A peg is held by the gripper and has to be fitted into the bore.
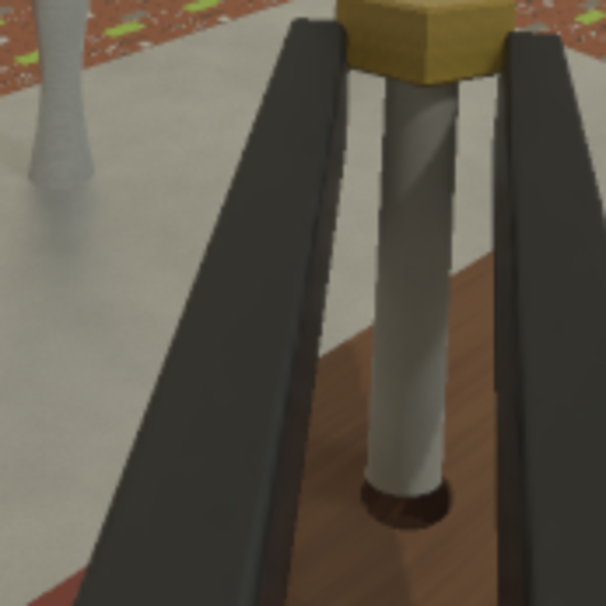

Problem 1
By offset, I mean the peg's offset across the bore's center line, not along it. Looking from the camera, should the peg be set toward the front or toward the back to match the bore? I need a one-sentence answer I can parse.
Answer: It should be set toward the front.
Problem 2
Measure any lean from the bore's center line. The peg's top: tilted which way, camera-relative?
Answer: Away from the camera.
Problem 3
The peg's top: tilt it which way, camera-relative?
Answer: Toward the camera.
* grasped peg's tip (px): [403, 476]
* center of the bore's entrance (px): [407, 494]
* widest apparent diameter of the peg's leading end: 75 px
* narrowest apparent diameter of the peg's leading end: 37 px
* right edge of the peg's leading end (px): [441, 478]
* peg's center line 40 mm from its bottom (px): [422, 76]
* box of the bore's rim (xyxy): [364, 463, 450, 527]
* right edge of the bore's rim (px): [450, 497]
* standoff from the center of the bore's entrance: 1 mm
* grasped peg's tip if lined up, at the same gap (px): [407, 485]
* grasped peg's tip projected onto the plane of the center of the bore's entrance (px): [403, 485]
